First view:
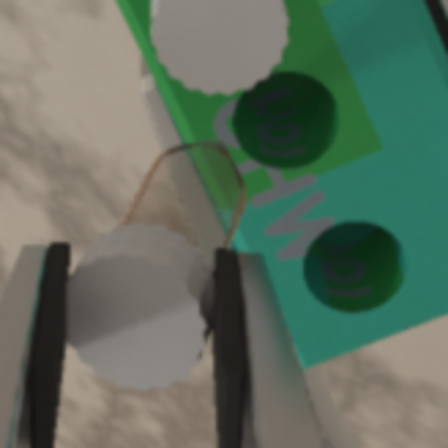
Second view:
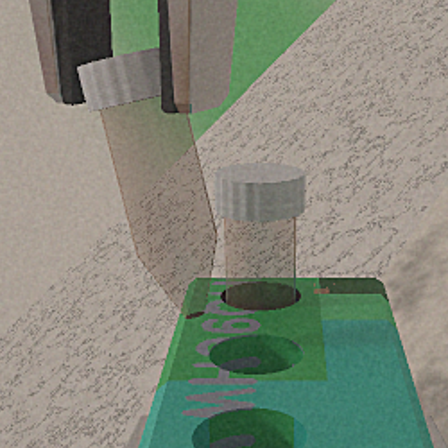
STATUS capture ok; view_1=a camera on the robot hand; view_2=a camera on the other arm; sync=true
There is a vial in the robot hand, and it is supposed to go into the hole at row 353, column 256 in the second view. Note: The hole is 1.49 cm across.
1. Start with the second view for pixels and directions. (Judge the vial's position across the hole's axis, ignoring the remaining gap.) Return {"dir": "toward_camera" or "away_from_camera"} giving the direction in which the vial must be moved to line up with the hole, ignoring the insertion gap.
{"dir": "toward_camera"}
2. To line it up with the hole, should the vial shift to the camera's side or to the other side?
the camera's side
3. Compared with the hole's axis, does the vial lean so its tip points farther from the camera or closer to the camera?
Closer
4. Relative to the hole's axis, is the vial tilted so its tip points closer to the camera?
Yes
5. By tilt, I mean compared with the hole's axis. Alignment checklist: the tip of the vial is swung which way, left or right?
right
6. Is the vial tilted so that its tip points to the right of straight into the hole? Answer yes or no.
yes
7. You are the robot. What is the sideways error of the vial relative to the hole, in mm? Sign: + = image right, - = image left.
-9.5 mm
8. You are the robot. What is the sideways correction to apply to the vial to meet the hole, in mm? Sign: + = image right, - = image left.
+9.5 mm
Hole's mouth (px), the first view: (286, 121)
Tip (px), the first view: (215, 150)
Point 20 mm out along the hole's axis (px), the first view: (299, 193)
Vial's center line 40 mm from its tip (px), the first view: (135, 315)
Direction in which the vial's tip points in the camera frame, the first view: [0.26, -0.25, 0.93]
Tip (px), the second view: (194, 315)
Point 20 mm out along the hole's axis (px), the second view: (255, 231)
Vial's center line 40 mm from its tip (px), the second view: (132, 65)
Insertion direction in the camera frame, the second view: [0.00, 0.97, 0.25]
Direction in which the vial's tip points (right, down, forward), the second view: [0.22, 0.97, 0.14]
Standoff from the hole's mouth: 5.3 mm
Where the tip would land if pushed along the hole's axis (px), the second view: (195, 346)
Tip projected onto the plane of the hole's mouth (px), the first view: (214, 132)
